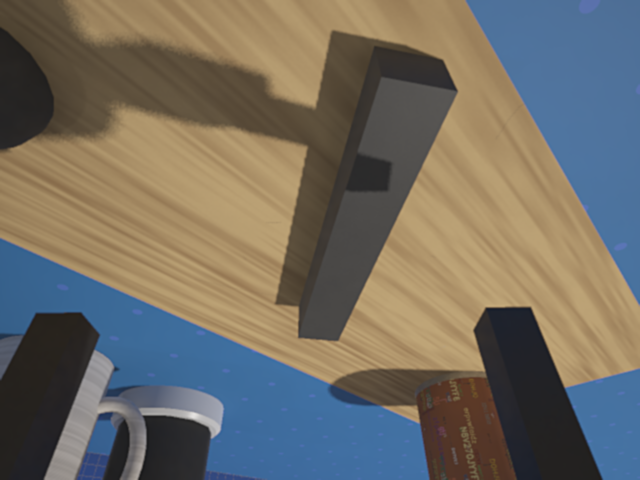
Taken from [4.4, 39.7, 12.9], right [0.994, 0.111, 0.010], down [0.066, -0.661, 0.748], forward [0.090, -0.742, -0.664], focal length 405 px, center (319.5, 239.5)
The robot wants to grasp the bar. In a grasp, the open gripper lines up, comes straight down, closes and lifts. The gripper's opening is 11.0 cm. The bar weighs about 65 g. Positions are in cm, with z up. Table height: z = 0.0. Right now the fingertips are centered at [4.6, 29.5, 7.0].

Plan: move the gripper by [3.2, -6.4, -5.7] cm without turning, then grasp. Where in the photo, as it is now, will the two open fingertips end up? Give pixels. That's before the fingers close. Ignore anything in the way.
[239, 290] and [458, 288]

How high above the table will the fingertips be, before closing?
1.3 cm

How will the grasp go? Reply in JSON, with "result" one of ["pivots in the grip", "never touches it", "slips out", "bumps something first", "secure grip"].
{"result": "secure grip"}

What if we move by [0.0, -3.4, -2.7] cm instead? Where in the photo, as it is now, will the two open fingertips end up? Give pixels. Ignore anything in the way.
[143, 306] and [424, 302]

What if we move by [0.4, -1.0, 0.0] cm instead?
[114, 340] and [478, 335]

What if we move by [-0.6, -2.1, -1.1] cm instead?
[104, 324] and [428, 320]

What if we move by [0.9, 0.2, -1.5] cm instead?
[138, 280] and [497, 275]

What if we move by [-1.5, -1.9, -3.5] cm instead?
[99, 265] and [394, 261]

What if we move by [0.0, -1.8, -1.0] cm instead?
[118, 325] and [449, 321]
